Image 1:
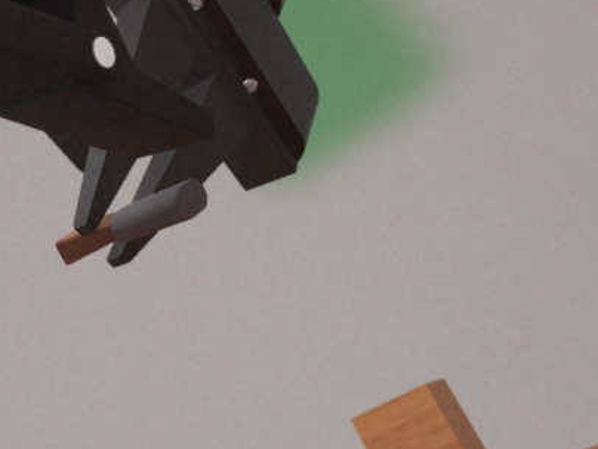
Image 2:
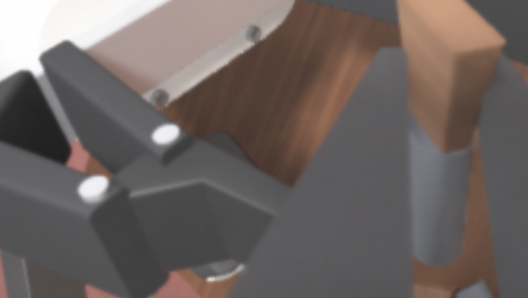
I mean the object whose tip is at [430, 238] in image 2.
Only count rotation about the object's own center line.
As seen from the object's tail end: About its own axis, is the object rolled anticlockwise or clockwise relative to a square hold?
anticlockwise

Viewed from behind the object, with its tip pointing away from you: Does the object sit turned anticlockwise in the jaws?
yes
